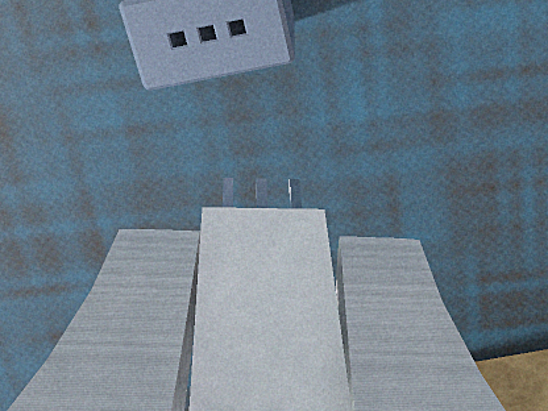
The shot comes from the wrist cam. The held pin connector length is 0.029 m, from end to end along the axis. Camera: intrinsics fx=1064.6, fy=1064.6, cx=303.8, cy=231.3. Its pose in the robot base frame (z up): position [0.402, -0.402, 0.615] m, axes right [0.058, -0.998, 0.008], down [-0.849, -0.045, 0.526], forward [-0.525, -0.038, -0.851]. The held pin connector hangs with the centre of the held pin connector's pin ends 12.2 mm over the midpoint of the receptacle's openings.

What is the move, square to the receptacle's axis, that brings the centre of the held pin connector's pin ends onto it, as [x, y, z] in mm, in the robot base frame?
[7.1, 5.0, 0.0]
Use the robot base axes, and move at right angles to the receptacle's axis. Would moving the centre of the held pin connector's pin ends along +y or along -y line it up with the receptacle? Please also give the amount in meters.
+y, 0.0050 m
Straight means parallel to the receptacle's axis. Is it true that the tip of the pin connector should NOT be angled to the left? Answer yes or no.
yes
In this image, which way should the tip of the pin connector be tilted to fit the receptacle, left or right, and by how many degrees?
Right, 2.2 degrees
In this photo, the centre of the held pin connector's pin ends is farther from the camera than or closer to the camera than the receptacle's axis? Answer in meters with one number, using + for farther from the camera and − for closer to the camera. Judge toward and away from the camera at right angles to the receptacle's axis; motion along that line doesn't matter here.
0.0067
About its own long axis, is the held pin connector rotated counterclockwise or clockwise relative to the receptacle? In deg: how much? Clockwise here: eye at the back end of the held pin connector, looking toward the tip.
clockwise, 14.2°
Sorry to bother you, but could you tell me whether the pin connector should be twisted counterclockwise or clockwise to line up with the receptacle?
Counterclockwise
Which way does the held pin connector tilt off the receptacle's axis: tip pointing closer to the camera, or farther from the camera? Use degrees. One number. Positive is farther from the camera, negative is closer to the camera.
1.4
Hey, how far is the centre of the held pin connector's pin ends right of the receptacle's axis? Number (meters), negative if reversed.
0.0056
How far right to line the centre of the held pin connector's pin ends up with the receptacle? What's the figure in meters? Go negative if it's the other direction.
-0.0056
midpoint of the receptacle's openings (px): (207, 34)
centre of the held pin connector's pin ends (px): (261, 182)
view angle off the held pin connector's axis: 28.0°
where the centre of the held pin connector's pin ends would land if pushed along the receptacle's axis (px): (264, 114)
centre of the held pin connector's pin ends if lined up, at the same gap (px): (196, 95)
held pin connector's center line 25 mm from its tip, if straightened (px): (250, 395)
